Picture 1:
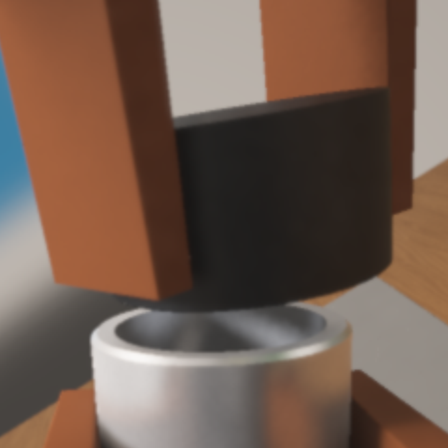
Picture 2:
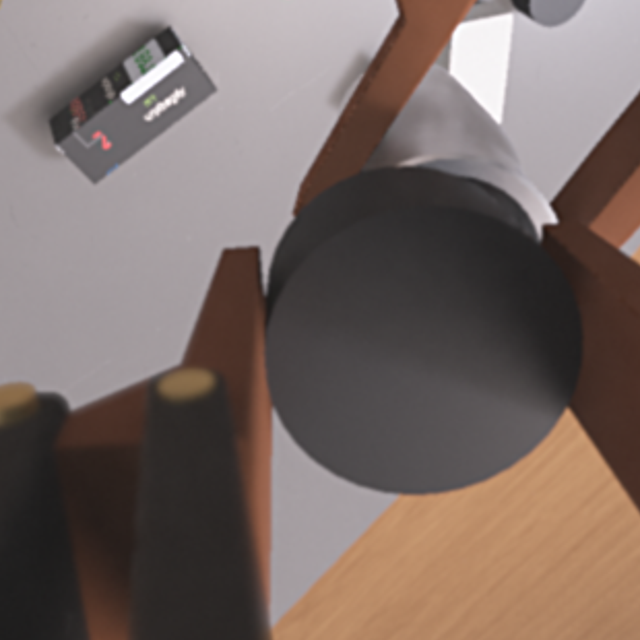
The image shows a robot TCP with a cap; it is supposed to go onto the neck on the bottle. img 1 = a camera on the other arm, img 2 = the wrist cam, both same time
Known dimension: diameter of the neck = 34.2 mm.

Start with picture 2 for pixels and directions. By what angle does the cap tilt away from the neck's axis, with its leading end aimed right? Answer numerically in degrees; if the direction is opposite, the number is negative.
-5
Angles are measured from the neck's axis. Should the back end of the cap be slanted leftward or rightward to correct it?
It should be slanted leftward.
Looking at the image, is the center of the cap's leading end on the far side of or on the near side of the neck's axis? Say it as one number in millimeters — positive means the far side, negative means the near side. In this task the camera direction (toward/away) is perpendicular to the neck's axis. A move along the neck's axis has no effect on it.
+0.7
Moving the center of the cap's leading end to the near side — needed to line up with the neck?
Yes
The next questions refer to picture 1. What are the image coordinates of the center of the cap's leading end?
(244, 271)
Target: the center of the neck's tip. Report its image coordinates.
(217, 324)
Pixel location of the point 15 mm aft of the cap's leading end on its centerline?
(235, 160)
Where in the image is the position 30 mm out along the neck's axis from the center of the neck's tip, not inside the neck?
(211, 84)
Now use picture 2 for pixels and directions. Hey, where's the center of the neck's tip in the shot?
(446, 266)
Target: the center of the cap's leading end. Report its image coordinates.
(398, 294)
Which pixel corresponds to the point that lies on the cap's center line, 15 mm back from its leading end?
(414, 338)
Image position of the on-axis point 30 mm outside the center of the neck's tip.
(472, 353)
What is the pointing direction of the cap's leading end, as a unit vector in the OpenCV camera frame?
[0.01, -0.31, 0.95]
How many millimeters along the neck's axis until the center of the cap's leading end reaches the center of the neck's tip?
5.7 mm
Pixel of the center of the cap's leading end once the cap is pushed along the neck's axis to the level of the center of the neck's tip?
(396, 280)
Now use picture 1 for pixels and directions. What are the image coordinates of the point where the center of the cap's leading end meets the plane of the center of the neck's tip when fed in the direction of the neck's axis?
(245, 311)
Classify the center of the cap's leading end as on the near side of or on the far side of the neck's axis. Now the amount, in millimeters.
Far side, 6.7 mm
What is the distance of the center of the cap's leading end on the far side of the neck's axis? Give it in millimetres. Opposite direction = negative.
+6.7
